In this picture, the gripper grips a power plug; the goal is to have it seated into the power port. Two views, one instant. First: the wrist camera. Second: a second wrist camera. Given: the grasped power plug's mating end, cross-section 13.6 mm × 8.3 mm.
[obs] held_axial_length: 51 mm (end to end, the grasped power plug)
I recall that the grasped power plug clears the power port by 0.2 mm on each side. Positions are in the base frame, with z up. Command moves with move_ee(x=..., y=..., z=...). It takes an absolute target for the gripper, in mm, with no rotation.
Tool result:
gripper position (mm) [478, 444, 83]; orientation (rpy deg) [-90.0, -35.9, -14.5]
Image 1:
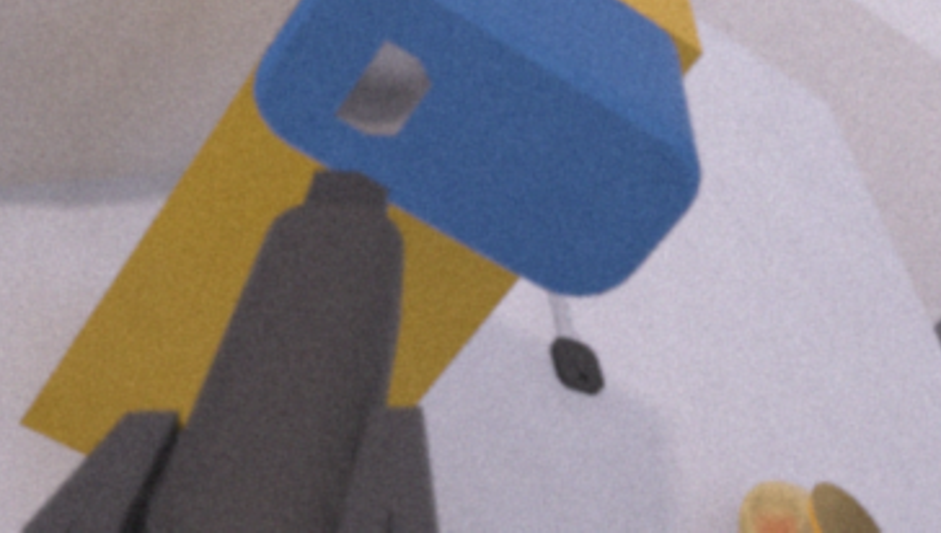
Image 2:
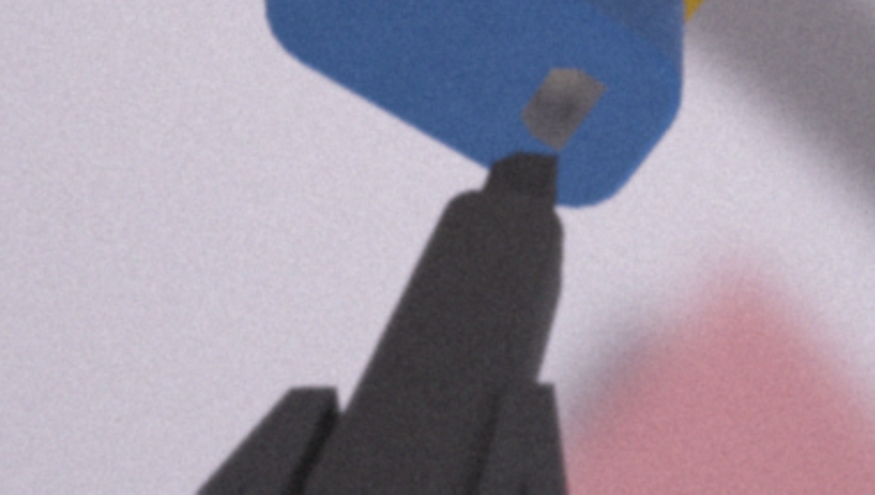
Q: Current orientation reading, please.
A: [-90.0, -35.9, -14.5]
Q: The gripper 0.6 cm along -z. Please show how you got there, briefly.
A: Now at [478, 444, 83]
Move by [0, 0, -6]
x: 478 + 0 = 478
y: 444 + 0 = 444
z: 83 - 6 = 77
Answer: move_ee(x=478, y=444, z=77)
